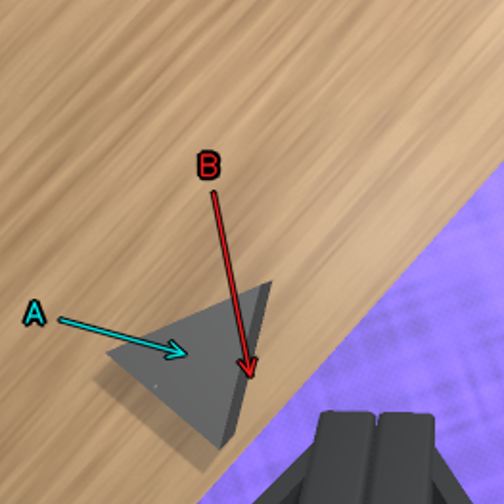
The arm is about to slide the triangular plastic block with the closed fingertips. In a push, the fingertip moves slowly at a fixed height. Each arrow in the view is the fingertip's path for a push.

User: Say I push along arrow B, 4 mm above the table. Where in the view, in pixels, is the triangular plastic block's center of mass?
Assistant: [203, 357]

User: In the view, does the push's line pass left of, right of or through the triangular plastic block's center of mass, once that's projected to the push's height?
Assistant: Right of it

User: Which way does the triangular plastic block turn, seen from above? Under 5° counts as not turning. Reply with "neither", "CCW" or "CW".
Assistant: CW
